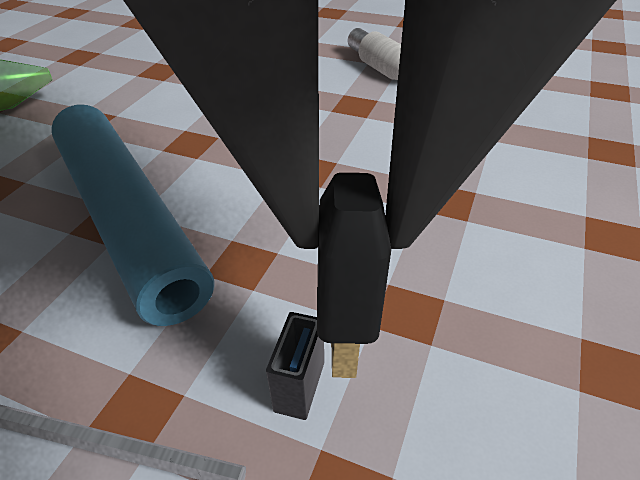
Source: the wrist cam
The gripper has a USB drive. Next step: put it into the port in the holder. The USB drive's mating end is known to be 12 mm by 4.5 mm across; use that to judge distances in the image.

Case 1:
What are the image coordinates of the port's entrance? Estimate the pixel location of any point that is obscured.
(295, 343)

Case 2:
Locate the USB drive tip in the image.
(343, 352)

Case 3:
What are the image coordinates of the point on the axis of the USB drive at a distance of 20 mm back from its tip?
(349, 275)

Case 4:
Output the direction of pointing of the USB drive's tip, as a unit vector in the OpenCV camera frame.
[-0.02, 0.78, 0.62]

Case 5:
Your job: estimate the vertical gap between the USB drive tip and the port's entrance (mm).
1.9 mm

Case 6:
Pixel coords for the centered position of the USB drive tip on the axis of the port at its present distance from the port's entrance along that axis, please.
(295, 338)

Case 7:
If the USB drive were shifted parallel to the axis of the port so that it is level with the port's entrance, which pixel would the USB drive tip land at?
(342, 357)

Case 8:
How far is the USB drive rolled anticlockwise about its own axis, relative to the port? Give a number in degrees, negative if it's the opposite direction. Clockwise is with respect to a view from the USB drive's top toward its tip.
16

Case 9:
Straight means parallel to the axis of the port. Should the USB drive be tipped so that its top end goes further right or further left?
left

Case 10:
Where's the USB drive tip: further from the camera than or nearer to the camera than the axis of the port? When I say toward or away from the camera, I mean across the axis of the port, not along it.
Nearer

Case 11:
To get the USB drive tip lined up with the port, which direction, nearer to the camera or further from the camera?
Further

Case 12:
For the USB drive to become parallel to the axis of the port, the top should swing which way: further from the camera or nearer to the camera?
Nearer

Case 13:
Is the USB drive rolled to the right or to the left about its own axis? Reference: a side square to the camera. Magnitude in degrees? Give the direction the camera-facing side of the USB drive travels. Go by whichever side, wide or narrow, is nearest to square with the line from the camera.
Right, 6 degrees

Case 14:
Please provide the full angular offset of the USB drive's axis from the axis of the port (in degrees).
6 degrees
